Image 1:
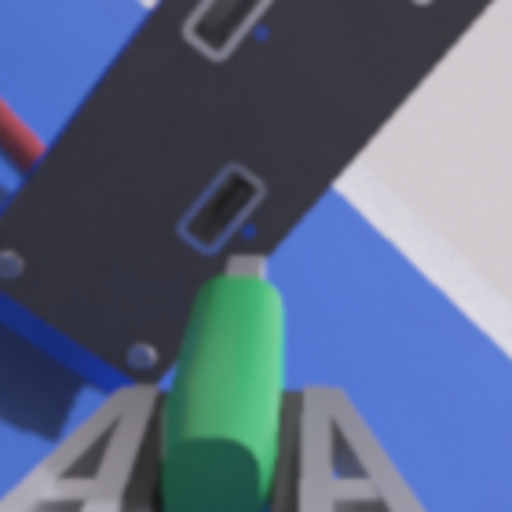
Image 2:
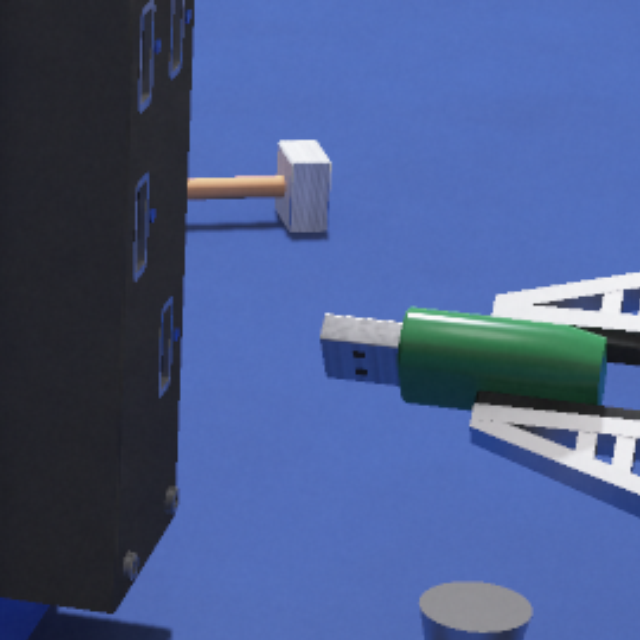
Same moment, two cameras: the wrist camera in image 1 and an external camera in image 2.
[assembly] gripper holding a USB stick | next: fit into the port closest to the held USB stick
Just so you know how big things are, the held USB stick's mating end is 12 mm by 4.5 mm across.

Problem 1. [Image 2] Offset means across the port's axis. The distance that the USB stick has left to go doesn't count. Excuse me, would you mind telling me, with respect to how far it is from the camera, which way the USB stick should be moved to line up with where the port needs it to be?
Nearer the camera

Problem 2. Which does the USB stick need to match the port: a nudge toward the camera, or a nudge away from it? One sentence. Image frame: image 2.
It needs a nudge toward the camera.

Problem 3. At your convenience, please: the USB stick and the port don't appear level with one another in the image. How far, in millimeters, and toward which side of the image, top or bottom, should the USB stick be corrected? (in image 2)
Toward the bottom, 2.9 mm

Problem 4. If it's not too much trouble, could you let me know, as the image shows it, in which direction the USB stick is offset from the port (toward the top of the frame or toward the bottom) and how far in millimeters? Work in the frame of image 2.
Toward the top of the frame, 2.9 mm

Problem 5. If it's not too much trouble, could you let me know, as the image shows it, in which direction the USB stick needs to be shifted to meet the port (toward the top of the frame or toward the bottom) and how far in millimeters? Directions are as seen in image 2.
Toward the bottom of the frame, 2.9 mm
